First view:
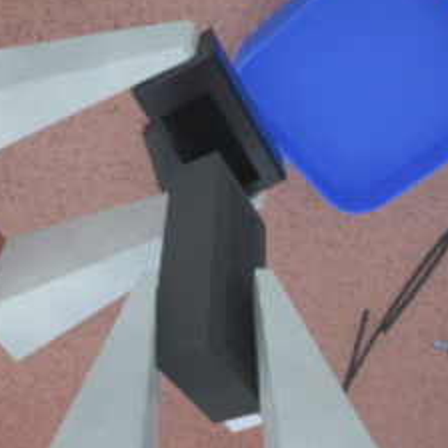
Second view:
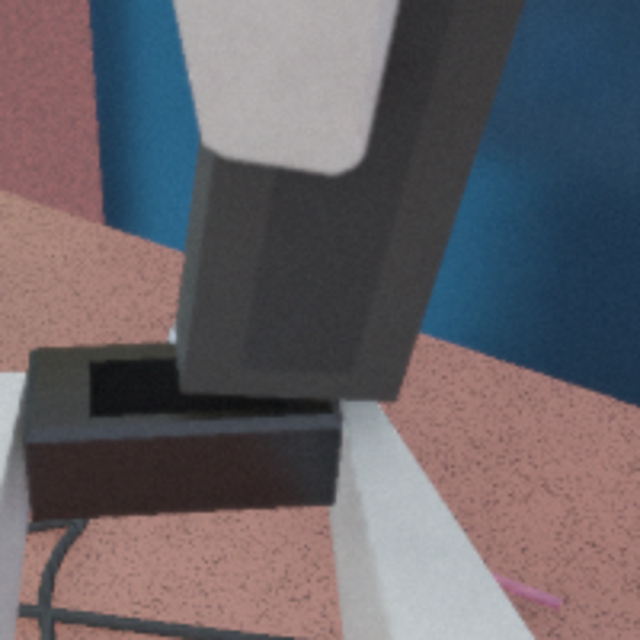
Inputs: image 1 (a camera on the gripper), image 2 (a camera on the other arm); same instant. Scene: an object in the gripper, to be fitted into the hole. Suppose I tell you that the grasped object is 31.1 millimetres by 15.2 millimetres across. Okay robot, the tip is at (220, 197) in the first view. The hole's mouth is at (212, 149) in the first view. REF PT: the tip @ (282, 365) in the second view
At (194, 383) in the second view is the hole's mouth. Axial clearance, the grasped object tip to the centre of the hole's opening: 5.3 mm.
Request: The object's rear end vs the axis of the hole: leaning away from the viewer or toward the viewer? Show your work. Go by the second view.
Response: If it were straight, the object would be seen about 59° from end-on
It's seen about 53° from end-on
Its rear end leans 59 - 53 = 6° toward the viewer, so its tip points away from the viewer
Answer: toward
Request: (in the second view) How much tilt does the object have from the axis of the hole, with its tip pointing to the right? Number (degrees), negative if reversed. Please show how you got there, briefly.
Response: Tip at (282, 365)
30 mm back along its center line: (323, 183)
If it were straight, that would be at (293, 169)
The difference has a component of 28.9 px to the right
At about 7.78 px/mm, that's 28.9 / 7.78 = 3.7 mm
Its rear end leans asin(3.7 / 30) = 7° that way, so its tip points to the left
Answer: -7
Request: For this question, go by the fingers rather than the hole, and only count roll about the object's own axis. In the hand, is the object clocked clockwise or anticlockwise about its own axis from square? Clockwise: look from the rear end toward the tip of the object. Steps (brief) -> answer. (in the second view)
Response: Across its tip, its midline runs from (177, 360) to (386, 370)
Square in the fingers, that would run from (186, 330) to (383, 402)
So it's rolled about 28° anticlockwise
Answer: anticlockwise
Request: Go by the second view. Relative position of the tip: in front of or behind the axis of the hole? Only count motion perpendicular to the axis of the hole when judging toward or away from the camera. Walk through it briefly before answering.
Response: The second view: tip at (282, 365), hole at (194, 383)
The first view: tip at (220, 197), hole at (212, 149)
Let g be the gap along the axis, d the offset away from the second view's camera, and s the offset to the right in the second view
s ≈ 13.1 mm
In the second view it looks 2.6 mm out along the axis: 0.84 g + 0.53 d - 0.02 s = 2.6
In the first view it looks 1.7 mm across the axis (right is positive): 0.94 d + 0.33 s = 1.7
Solving: g = 5.2 mm, d = -2.8 mm
Answer: in front
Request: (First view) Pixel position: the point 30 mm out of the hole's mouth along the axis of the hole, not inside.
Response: (214, 205)
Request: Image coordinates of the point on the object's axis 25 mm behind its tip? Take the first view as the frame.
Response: (217, 258)
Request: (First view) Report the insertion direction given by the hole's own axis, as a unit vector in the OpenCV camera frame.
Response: [-0.02, -0.66, 0.75]
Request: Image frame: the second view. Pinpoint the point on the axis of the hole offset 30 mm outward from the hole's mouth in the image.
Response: (193, 197)
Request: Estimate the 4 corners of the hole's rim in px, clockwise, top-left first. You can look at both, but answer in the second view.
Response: (88, 361), (289, 352), (306, 407), (89, 417)
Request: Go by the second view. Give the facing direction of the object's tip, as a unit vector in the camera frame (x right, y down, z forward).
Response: [-0.11, 0.73, 0.67]
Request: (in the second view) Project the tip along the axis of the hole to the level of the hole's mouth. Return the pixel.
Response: (281, 395)
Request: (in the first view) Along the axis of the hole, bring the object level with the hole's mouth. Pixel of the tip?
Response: (219, 188)
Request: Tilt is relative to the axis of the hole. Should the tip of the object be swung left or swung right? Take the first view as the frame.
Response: It should be swung left.
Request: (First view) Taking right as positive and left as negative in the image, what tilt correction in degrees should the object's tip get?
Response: -4°
